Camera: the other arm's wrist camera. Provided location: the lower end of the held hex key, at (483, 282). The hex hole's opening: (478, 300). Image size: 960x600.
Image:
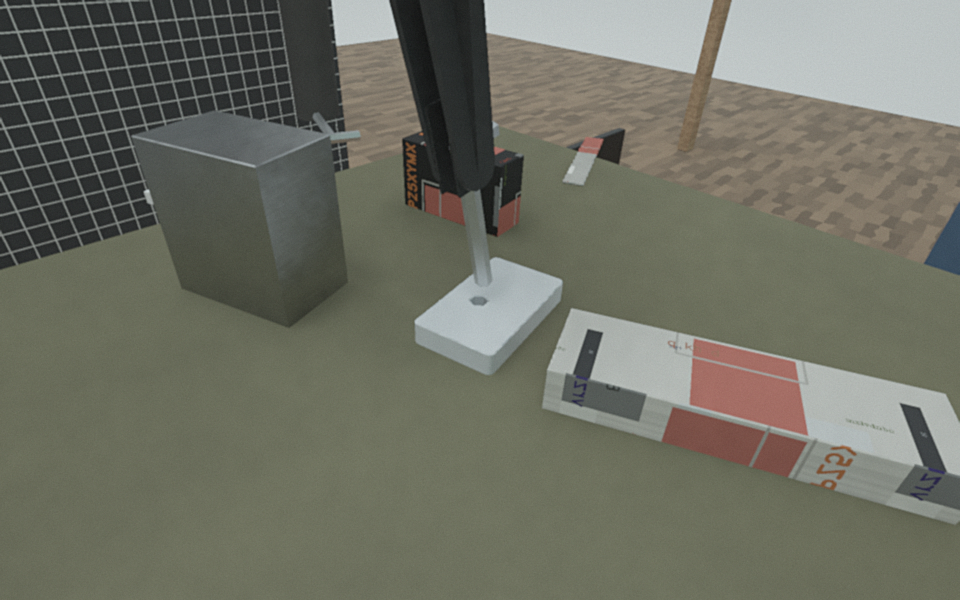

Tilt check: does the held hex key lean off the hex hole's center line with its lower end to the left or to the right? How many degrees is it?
right, 9°

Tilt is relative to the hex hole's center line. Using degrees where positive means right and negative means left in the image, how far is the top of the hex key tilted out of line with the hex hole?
-9°

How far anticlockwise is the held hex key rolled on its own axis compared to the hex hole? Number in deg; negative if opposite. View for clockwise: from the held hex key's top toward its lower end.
1

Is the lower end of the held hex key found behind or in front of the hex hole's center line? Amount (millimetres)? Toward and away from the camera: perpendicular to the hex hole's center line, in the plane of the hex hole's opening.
behind, 3.1 mm
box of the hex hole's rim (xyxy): [470, 295, 487, 305]
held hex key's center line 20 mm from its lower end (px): (478, 248)
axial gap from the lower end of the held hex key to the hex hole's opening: 8.4 mm
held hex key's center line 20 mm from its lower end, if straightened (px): (485, 247)
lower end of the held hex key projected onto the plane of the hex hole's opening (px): (483, 296)
